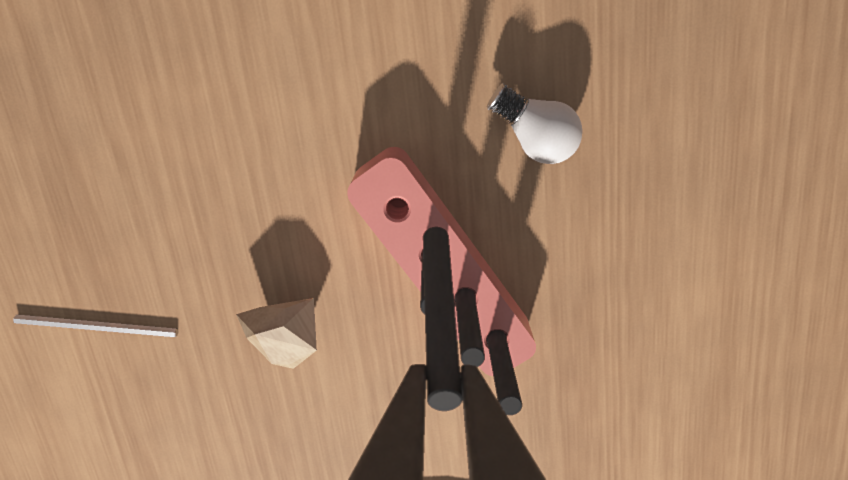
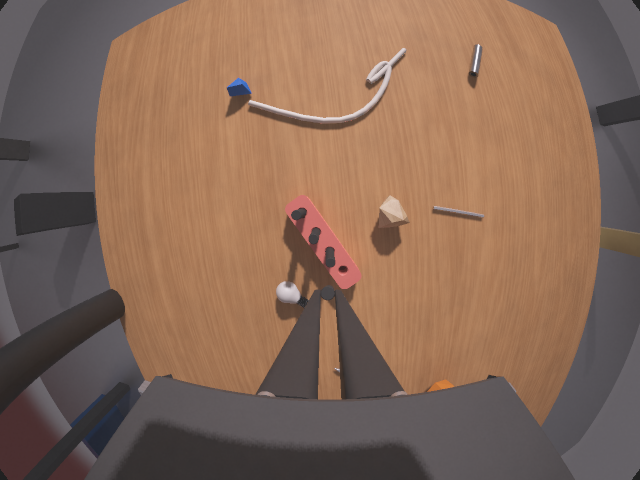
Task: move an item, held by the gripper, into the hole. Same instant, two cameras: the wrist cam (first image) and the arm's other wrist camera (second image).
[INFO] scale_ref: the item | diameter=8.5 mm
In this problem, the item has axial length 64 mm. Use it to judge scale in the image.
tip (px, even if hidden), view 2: (329, 289)
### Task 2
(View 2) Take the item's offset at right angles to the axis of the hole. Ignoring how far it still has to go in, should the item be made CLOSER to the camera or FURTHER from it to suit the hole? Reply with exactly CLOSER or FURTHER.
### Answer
CLOSER
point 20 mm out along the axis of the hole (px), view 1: (394, 225)
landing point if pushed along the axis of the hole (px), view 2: (328, 274)
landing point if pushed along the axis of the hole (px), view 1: (434, 197)
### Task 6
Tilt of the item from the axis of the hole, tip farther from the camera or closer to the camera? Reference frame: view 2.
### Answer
farther
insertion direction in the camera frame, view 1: [0.01, -0.34, 0.94]
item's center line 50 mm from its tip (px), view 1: (442, 356)
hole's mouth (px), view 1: (397, 209)
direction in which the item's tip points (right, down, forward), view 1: [-0.02, -0.62, 0.79]
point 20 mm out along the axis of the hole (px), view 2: (344, 276)
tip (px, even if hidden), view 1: (435, 236)
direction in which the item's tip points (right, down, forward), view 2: [0.05, 0.17, 0.98]
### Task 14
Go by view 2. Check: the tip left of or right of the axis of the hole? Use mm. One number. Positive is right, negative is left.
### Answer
-15
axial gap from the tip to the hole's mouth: 45 mm
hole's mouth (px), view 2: (343, 270)
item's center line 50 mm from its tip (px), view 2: (328, 292)
